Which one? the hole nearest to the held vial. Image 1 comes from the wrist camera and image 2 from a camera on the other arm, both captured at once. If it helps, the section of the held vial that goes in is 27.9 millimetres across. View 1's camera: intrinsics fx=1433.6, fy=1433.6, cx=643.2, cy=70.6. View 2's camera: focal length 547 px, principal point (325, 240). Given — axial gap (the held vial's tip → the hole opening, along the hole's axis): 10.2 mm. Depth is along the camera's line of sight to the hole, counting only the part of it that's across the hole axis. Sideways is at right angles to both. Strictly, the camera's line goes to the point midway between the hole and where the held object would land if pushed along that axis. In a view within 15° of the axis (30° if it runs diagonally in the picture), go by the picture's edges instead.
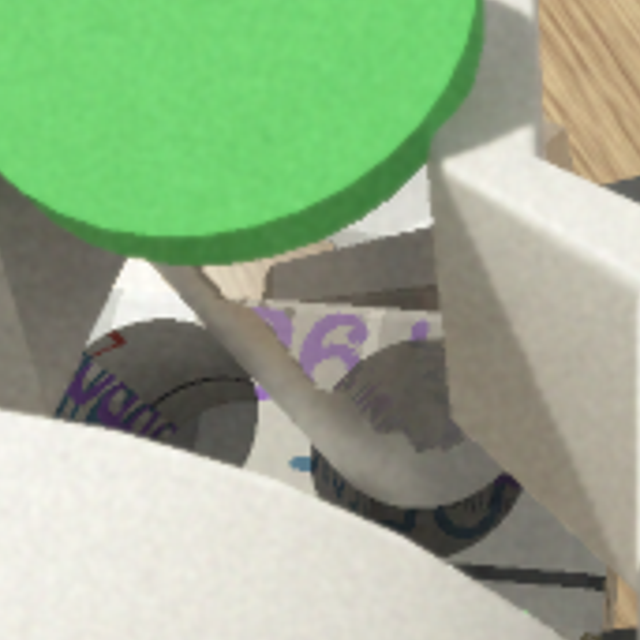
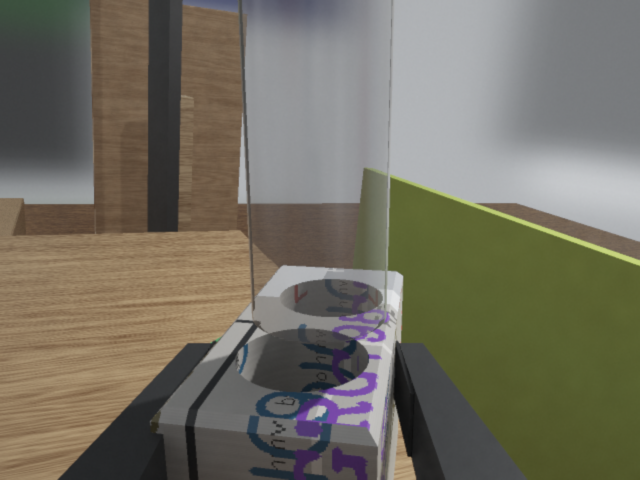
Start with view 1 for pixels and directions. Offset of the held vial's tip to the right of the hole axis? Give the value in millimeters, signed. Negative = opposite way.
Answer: 3.7
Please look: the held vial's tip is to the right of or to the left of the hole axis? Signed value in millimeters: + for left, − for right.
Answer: -3.7
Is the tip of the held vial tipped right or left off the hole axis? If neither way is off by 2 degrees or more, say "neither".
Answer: neither
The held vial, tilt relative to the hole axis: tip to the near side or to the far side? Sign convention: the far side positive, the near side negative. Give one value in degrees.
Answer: 0
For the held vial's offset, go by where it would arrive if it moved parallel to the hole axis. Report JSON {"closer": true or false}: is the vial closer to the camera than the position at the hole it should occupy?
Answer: {"closer": false}
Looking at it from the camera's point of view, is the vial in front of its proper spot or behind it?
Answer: behind
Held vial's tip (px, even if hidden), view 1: (427, 395)
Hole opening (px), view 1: (421, 446)
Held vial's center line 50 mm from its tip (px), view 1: (356, 260)
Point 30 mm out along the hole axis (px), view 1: (384, 386)
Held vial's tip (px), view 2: (319, 317)
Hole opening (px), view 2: (302, 356)
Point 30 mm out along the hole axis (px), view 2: (299, 222)
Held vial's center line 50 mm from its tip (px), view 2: (316, 66)
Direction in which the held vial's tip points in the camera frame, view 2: [0.01, 0.96, 0.27]
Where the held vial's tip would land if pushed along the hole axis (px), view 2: (319, 361)
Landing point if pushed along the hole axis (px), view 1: (437, 415)
